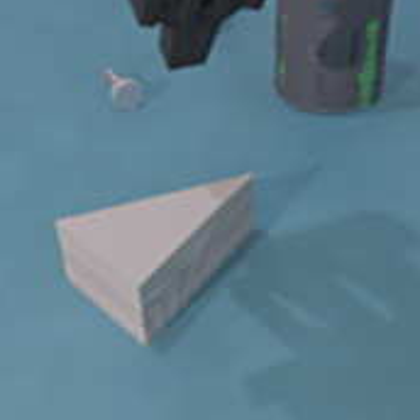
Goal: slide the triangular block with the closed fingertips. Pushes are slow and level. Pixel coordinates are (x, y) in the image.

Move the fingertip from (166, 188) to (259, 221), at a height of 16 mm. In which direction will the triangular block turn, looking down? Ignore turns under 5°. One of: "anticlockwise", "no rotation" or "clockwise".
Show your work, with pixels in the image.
In the image, it goes mostly right.
The center of mass is at (156, 252).
The push's line passes above the center of mass.
Pushing right, above the center of mass, turns it clockwise.
Answer: clockwise
